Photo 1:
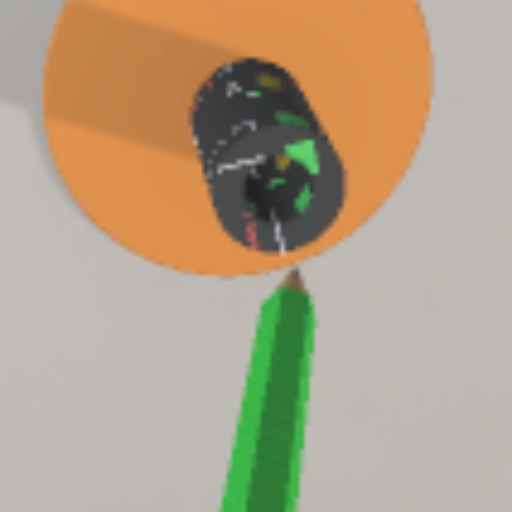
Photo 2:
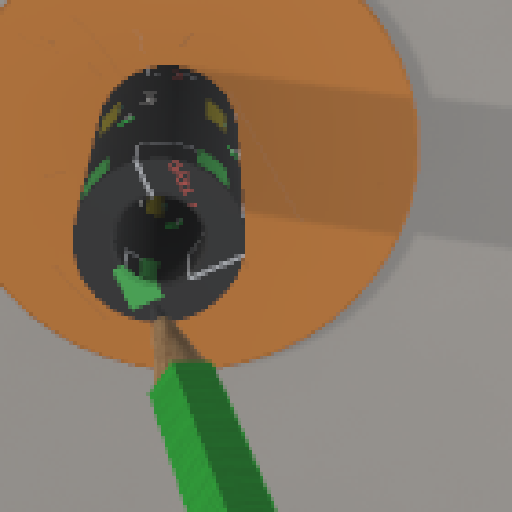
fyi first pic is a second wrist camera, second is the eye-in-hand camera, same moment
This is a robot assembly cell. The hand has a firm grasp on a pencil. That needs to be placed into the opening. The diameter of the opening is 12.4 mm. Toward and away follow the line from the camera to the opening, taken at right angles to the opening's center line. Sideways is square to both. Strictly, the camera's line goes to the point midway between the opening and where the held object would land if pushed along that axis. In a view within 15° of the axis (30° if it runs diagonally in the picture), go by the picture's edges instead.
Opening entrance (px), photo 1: (278, 190)
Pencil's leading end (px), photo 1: (295, 269)
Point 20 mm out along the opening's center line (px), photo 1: (295, 230)
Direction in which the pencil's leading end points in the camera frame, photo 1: [0.19, -0.40, 0.90]
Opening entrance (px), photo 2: (159, 241)
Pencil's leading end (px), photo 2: (155, 307)
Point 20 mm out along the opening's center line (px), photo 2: (154, 304)
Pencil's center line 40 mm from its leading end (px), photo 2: (230, 508)
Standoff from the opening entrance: 28.3 mm
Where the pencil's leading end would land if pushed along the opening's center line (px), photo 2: (162, 216)
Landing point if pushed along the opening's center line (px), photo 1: (272, 209)
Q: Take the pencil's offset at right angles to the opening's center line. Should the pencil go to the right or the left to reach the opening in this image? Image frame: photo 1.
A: The right
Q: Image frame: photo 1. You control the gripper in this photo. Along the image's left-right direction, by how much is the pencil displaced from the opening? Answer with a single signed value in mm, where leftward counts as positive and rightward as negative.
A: +2.3 mm
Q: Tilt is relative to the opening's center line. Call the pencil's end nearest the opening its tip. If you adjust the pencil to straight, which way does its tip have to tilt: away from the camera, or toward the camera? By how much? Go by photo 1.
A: Toward the camera, 7 degrees
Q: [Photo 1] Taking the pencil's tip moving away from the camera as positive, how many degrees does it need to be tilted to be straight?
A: -7°
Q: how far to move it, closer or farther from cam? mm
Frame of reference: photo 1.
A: closer, 2.8 mm
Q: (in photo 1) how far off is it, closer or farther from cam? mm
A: farther, 2.8 mm
